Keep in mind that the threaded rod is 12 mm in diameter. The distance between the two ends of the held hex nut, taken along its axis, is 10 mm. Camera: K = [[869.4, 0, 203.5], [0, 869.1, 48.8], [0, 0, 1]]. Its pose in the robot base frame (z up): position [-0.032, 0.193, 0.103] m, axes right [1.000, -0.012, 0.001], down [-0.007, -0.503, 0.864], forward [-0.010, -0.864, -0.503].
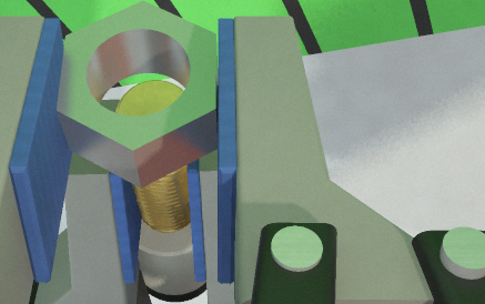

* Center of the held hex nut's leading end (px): [145, 113]
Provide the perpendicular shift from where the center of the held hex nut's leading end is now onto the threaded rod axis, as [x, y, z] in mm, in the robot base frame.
[0.3, 0.1, -5.6]
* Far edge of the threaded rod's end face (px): [149, 79]
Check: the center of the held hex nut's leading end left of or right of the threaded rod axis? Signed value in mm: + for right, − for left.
-1.3
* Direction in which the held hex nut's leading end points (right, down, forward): [0.04, 0.58, 0.82]
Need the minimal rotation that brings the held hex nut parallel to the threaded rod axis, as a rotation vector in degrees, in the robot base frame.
[6, 0, -1]
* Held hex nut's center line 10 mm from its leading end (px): [138, 71]
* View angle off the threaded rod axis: 25 deg
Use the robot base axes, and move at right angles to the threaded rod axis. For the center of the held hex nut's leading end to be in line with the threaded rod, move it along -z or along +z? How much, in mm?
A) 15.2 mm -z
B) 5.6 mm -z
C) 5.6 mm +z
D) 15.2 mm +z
B
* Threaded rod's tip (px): [154, 113]
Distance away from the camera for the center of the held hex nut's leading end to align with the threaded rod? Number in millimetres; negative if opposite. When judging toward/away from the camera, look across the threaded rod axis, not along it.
5.5
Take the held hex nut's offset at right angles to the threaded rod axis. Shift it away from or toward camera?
Away
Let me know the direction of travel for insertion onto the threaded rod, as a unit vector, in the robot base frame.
[0.00, -1.00, -0.02]
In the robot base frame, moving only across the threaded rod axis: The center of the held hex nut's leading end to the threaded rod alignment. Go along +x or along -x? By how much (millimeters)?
+x, 0.3 mm
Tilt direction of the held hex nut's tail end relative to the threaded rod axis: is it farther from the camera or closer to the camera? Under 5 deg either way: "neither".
Farther
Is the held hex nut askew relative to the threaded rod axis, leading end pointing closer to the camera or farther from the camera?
Closer
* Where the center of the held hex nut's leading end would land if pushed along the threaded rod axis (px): [151, 148]
